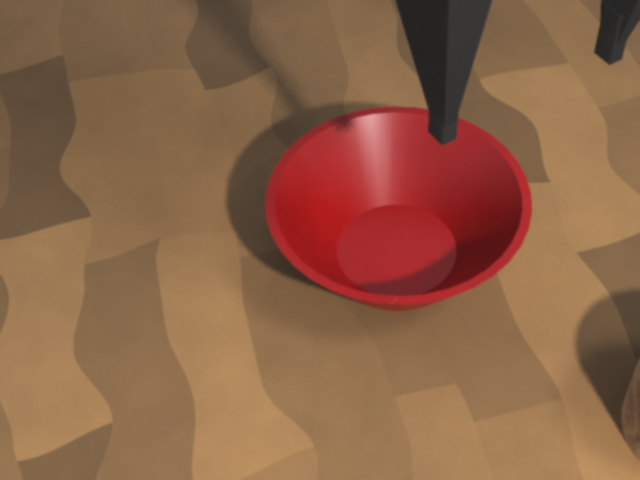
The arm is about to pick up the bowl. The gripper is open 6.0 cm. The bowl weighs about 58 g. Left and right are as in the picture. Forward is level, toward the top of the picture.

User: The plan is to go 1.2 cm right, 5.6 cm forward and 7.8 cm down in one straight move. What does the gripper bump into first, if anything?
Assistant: The bowl
